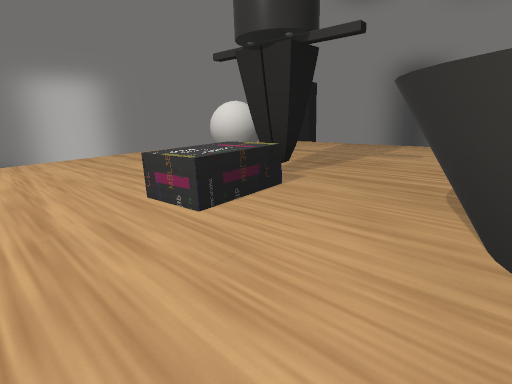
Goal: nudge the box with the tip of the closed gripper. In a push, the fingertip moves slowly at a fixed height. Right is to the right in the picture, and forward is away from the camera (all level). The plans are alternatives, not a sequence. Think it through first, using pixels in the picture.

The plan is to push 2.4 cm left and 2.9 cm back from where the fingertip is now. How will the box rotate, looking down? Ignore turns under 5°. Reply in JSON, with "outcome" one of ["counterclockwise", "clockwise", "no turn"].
Center of mass: (217, 169)
Path: (278, 162) to (247, 169)
The line of the push goes through the center of mass.
That leaves almost no lever to turn it.
Answer: {"outcome": "no turn"}

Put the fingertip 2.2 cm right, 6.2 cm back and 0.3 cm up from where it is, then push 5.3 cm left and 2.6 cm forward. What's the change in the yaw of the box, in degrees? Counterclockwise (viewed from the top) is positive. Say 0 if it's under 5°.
Center of mass: (217, 169)
Path: (323, 171) to (237, 167)
Looking along the push, its line passes 1.9 cm right of the center of mass.
Pushing on the right turns it counterclockwise.
Answer: 35

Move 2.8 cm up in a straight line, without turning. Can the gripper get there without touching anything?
Path of the gripper's tip: (278, 162) to (277, 126)
Height above the table: 0.9 cm to 3.7 cm
Nothing is in the way.
Answer: Yes.

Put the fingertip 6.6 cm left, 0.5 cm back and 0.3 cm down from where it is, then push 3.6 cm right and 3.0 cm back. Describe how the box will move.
Center of mass: (217, 169)
Path: (196, 169) to (239, 175)
Looking along the push, its line passes 2.1 cm left of the center of mass.
Pushing on the left turns it clockwise.
Answer: It slides, and turns clockwise by about 35° (seen from above).

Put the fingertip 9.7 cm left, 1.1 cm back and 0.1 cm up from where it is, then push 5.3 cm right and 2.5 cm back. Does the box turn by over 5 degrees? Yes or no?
Center of mass: (217, 169)
Path: (153, 168) to (217, 171)
Looking along the push, its line passes 1.3 cm left of the center of mass.
Pushing on the left turns it clockwise.
Answer: Yes
